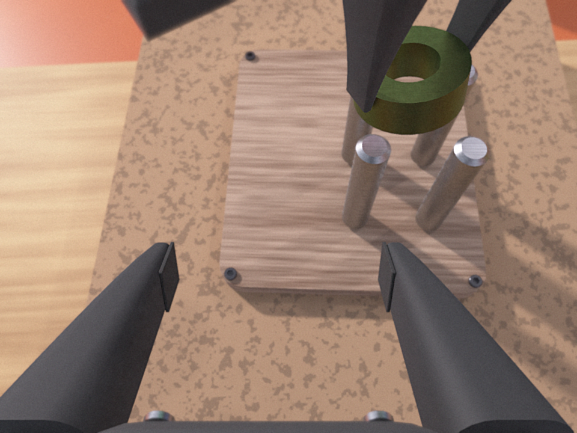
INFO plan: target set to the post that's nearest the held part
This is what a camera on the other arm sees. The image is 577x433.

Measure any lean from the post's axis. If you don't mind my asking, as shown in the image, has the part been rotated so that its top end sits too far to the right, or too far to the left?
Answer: Its top end sits 11° too far to the left.
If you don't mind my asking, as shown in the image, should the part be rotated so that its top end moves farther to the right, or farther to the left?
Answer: Its top end should move 11° farther to the right.
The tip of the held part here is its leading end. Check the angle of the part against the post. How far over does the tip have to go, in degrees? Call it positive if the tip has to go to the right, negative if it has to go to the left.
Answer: -11°
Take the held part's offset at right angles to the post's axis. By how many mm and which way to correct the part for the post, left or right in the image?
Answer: 5.2 mm left
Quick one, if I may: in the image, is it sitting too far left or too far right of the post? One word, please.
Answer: right
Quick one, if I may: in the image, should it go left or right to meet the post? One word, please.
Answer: left
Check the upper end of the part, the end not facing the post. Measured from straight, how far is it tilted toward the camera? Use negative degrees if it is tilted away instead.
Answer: -7°
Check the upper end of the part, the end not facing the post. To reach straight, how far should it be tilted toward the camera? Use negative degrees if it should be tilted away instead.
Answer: 7°
